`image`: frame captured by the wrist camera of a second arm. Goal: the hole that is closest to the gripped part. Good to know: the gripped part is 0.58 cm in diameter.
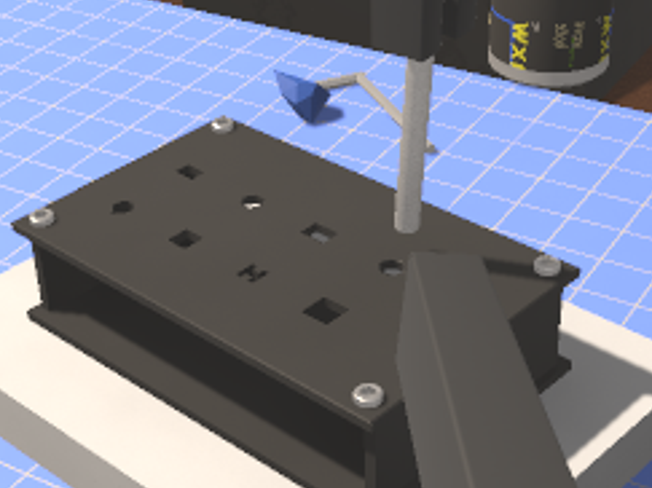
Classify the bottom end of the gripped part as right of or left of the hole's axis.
right
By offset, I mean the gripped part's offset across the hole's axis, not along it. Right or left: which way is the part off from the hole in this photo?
It's off to the right.
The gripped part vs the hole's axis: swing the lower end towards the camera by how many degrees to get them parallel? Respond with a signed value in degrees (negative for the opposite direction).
6
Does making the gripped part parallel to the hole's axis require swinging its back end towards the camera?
no
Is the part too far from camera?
Yes
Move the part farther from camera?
No
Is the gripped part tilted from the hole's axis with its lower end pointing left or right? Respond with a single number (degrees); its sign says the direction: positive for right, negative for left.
-3
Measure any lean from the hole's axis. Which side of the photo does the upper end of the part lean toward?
The right.
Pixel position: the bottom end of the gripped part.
[406, 226]
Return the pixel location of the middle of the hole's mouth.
[391, 266]
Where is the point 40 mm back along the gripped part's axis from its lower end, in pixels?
[418, 78]
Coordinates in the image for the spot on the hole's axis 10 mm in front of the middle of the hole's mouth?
[392, 230]
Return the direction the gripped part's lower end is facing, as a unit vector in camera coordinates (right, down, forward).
[-0.01, 0.75, 0.66]
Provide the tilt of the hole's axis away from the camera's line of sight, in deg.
56°
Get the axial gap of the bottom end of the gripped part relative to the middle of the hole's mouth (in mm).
8.0 mm
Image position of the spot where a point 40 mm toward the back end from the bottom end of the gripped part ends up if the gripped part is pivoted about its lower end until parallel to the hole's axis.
[407, 69]
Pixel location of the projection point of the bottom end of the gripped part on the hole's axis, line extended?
[392, 237]
